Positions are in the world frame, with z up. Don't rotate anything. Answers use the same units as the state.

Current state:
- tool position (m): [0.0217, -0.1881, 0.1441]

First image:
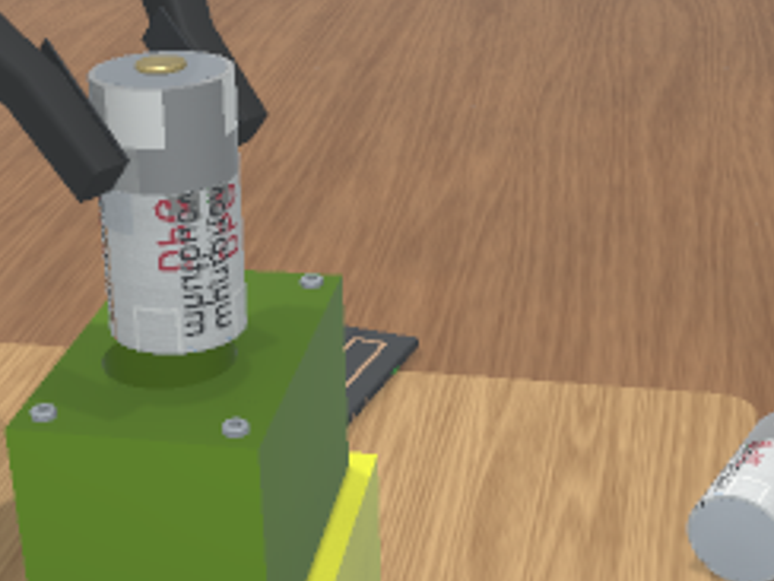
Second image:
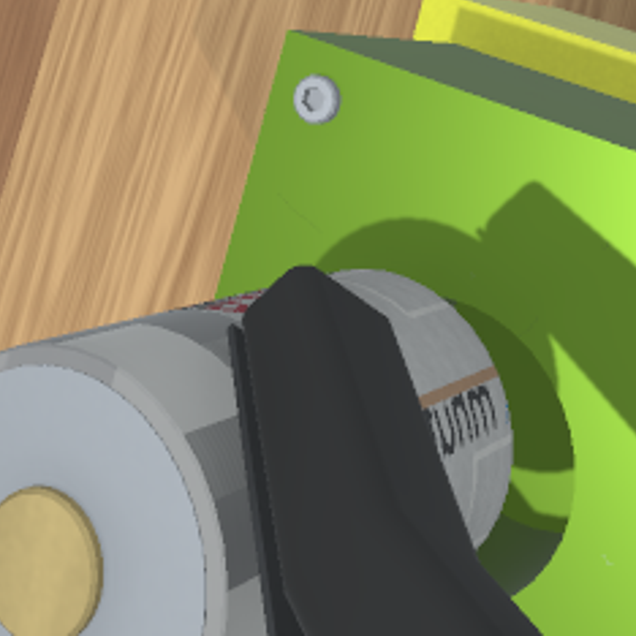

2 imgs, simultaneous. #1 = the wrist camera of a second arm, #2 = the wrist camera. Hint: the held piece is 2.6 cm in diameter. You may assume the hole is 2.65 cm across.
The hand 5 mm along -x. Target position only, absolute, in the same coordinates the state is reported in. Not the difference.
[0.0167, -0.1881, 0.1441]
